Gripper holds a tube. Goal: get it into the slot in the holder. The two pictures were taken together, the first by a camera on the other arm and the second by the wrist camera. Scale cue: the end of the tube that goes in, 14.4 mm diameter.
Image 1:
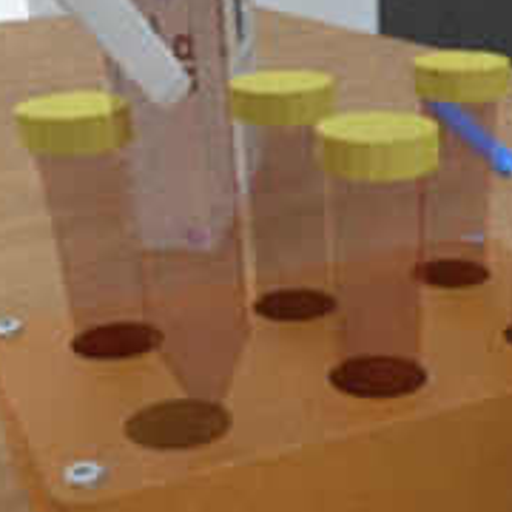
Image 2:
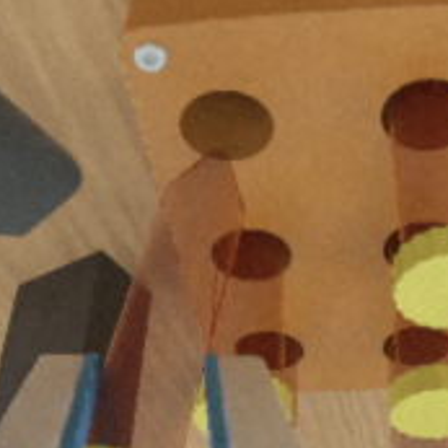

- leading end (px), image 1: (208, 408)
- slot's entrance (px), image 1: (178, 423)
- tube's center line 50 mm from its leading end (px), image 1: (165, 57)
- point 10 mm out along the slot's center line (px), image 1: (169, 364)
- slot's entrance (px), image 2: (226, 126)
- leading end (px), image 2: (219, 155)
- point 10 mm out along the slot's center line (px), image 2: (223, 165)
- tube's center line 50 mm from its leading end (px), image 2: (148, 387)
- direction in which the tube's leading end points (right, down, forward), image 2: [0.22, -0.78, 0.59]
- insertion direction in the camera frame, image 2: [0.08, -0.80, 0.59]
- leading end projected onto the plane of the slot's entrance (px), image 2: (219, 147)
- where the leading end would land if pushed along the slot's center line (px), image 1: (210, 421)
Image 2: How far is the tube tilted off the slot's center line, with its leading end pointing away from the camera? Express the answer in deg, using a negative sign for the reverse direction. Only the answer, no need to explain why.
0.1
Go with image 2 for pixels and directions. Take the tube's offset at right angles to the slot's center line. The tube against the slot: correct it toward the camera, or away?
toward the camera
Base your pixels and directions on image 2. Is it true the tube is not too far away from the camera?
No
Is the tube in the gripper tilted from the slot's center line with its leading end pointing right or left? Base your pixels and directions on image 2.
right
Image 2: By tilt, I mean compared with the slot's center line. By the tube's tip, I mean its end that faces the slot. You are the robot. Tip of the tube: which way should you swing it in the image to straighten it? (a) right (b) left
b
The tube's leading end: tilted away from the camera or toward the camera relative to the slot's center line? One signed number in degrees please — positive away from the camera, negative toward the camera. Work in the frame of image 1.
8.1
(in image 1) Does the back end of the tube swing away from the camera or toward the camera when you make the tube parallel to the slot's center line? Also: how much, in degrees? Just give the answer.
away, 8.1 degrees
